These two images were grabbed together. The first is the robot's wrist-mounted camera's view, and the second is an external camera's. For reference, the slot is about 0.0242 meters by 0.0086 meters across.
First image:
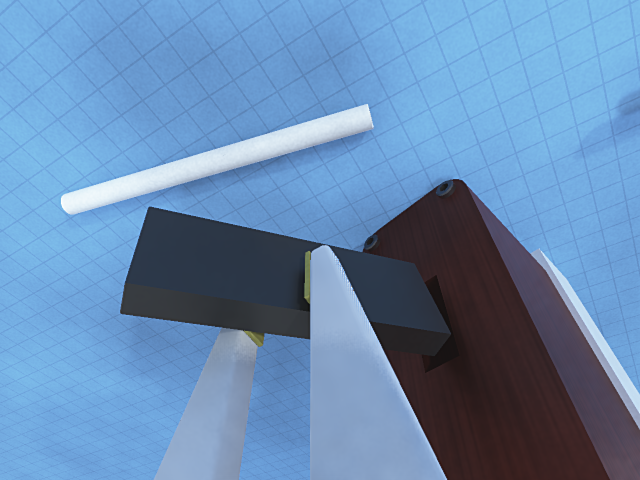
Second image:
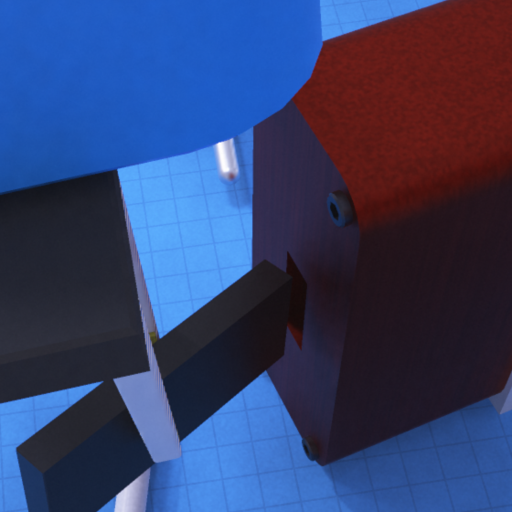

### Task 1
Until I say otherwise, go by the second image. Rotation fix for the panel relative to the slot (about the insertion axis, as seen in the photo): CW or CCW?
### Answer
CW
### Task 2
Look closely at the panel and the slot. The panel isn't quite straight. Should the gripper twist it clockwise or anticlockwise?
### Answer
clockwise
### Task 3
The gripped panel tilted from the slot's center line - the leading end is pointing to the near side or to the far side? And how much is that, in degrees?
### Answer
Far side, 20 degrees
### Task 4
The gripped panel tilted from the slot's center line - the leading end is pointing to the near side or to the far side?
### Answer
Far side
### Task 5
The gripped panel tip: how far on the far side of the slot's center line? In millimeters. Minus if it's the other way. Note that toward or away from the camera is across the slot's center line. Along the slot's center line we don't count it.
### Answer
1.5
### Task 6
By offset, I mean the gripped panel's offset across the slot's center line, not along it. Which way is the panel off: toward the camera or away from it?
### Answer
Away from the camera, 1.5 mm.
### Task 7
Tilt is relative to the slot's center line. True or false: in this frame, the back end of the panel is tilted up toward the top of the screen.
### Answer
False
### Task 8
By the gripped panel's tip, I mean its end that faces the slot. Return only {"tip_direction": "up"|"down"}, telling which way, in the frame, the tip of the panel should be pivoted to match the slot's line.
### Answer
{"tip_direction": "down"}
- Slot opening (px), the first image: (431, 320)
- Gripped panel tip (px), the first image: (424, 306)
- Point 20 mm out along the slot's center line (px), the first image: (373, 273)
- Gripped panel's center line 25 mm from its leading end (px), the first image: (322, 288)
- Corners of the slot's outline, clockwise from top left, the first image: (408, 292), (436, 274), (459, 355), (425, 373)
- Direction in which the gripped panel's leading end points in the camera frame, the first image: [0.92, 0.20, 0.33]
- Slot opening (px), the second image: (294, 302)
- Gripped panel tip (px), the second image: (275, 308)
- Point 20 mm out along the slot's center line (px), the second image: (201, 338)
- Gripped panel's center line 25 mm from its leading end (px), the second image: (187, 378)
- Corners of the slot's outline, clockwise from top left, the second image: (287, 250), (307, 284), (301, 351), (283, 319)
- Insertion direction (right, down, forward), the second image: [0.92, -0.35, 0.19]
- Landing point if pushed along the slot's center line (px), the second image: (292, 301)
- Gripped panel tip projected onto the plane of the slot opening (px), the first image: (434, 314)
